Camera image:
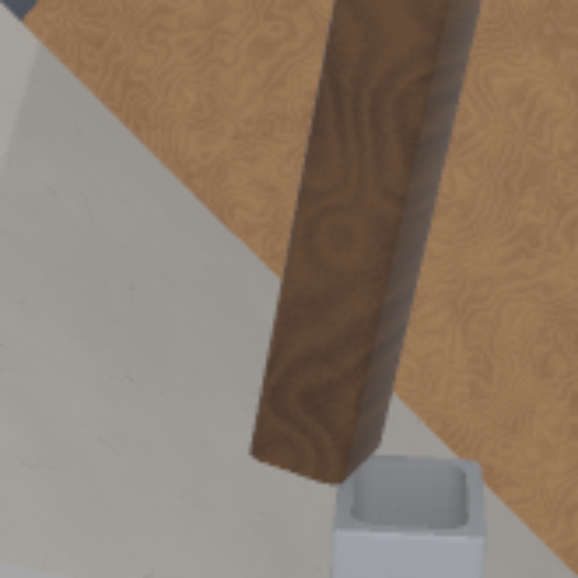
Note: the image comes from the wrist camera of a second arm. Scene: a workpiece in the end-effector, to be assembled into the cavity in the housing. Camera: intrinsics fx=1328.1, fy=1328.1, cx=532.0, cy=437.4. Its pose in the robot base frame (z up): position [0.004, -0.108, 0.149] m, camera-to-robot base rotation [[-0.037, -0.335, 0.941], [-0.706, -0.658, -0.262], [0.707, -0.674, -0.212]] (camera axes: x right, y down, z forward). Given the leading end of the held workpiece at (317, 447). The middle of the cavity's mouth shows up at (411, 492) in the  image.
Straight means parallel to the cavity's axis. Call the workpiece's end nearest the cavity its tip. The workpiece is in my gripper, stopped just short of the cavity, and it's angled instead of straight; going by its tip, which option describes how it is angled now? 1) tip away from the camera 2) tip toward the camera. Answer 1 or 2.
1

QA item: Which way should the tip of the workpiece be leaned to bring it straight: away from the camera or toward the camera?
The tip should be leaned 2° toward the camera.

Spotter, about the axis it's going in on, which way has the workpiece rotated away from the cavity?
Clockwise

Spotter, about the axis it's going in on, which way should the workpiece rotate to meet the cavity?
Counterclockwise
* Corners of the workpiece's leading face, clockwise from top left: (242, 456), (297, 410), (385, 440), (338, 489)

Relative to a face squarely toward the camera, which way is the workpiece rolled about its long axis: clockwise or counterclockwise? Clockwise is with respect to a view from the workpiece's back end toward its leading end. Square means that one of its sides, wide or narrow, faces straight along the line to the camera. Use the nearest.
Clockwise

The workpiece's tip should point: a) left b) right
b

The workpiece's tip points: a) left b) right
a
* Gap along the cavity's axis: 2.4 mm

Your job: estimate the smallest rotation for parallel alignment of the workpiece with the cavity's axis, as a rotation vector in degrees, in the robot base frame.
[-9, 1, -1]

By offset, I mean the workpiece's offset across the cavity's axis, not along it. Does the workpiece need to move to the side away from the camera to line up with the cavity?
No

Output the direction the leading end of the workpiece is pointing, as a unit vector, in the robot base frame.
[0.07, -0.51, -0.86]

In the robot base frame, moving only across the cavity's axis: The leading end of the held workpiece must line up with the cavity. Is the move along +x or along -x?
-x
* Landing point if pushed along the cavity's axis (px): (316, 465)
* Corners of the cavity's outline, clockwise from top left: (358, 458), (465, 465), (469, 530), (350, 523)

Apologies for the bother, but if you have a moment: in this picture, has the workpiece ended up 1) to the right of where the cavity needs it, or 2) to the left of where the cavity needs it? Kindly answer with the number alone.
2
